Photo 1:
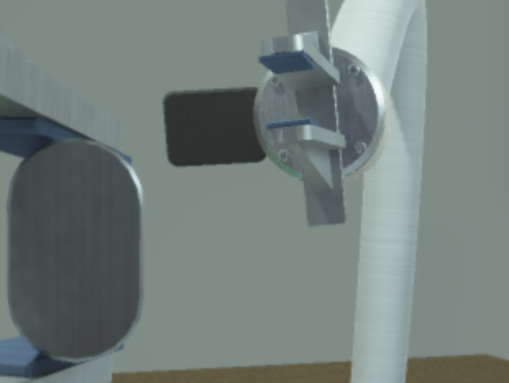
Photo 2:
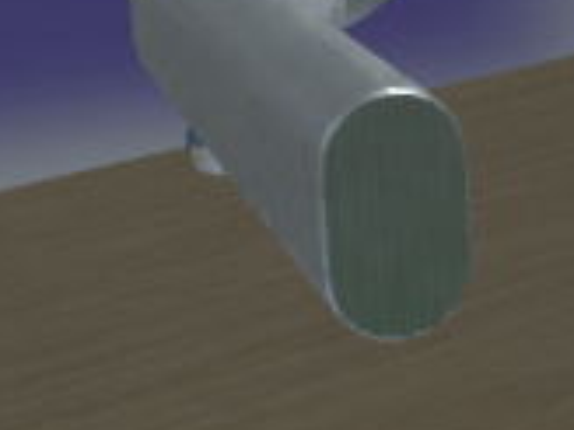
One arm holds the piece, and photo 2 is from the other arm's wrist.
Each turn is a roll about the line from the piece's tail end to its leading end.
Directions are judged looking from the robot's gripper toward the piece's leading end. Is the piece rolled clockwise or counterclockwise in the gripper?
Counterclockwise
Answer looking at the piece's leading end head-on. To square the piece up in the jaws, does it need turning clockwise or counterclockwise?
Counterclockwise
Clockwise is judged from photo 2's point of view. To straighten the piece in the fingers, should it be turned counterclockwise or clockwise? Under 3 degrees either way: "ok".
ok
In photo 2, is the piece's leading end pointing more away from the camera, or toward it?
Toward
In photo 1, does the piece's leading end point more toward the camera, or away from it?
Away
